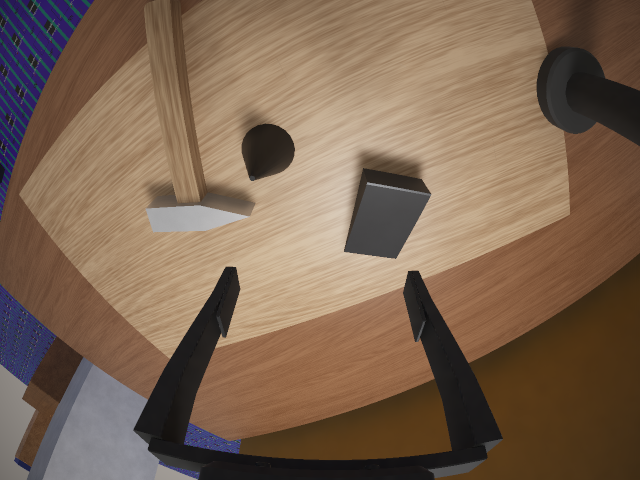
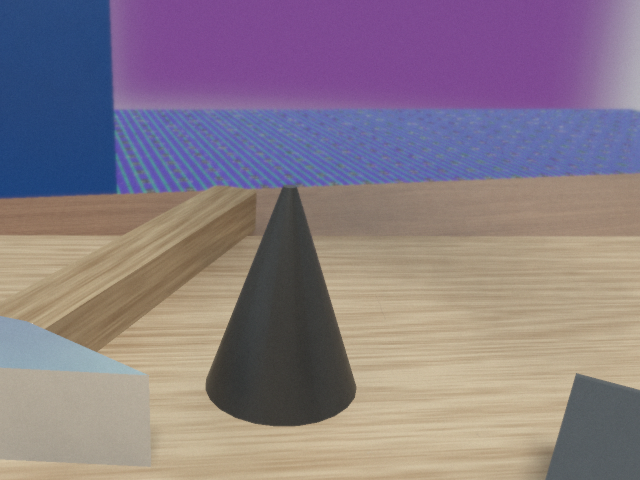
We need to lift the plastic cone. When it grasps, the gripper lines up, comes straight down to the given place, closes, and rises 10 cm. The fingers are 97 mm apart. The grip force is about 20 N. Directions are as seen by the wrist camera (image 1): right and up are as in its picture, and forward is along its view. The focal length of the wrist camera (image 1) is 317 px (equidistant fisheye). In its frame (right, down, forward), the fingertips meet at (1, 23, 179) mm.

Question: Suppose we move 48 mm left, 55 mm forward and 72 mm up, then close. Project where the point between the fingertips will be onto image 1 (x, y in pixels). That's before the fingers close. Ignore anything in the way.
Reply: (258, 175)

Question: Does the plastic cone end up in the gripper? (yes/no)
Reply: yes

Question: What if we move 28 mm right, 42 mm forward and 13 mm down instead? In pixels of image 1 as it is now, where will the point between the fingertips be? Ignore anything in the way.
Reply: (361, 291)

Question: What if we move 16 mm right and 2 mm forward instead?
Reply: (349, 280)
